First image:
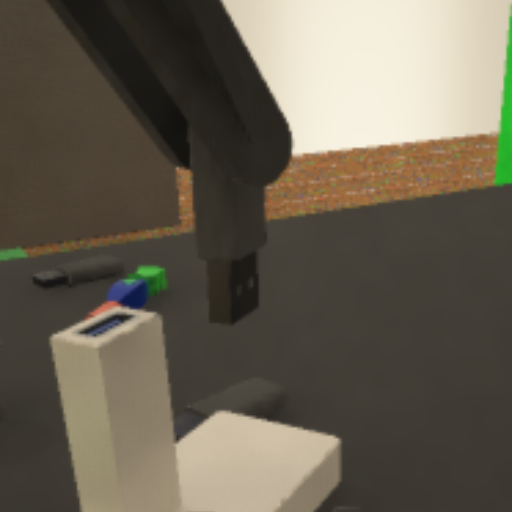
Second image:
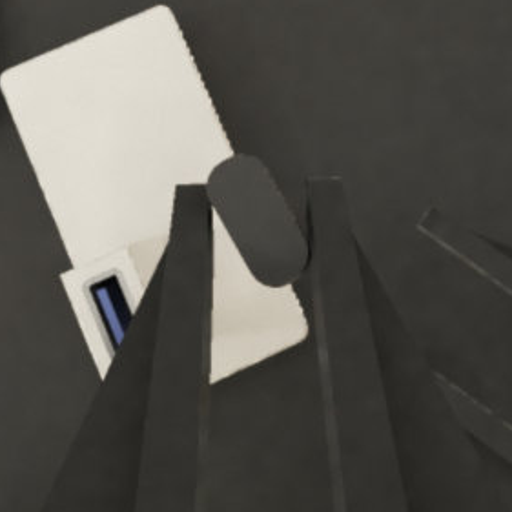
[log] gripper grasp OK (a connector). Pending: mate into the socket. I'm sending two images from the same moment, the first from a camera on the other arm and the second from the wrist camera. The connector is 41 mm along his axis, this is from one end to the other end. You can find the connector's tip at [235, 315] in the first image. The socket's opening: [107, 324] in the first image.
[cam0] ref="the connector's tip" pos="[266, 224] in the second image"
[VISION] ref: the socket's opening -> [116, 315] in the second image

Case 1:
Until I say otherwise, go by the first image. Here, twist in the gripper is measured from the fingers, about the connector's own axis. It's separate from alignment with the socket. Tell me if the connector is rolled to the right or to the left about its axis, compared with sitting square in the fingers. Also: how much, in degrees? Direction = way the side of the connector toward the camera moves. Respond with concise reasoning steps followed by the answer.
Across its leading end, its midline runs from [223, 314] to [246, 316]
Square in the fingers, that would run from [227, 312] to [242, 318]
So it's rolled about 28° to the right
So: Right, 28°

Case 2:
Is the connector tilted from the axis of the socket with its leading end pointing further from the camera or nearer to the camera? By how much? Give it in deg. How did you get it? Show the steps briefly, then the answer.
If it were straight, the connector would be seen about 70° from end-on
It's seen about 72° from end-on
Its tail end leans 72 - 70 = 2° further from the camera, so its leading end points nearer to the camera
So: Nearer, 2°

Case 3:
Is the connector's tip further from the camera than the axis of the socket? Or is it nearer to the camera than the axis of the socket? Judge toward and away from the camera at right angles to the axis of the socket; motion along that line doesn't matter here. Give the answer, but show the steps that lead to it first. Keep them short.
Leading end at [235, 315], socket at [107, 324]
Gap along the axis ≈ 5.0 mm
Pushed straight in, it lands at [236, 340]
Its miss has a component of 27.1 px nearer to the camera
Scale that way ≈ 1.87 px/mm
Offset = 27.1 / 1.87 = 14.5 mm
So: Nearer

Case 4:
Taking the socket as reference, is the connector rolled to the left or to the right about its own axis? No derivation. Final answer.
Right
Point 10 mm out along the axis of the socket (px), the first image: [100, 275]
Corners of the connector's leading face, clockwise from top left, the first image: [208, 323], [237, 305], [259, 307], [231, 326]
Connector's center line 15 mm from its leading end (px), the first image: [231, 233]
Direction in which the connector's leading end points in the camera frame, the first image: [-0.01, 0.91, 0.41]
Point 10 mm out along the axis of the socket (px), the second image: [106, 323]
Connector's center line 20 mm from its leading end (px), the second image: [262, 222]
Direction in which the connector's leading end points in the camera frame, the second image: [-0.02, 0.20, 0.98]
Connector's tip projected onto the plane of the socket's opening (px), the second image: [266, 223]
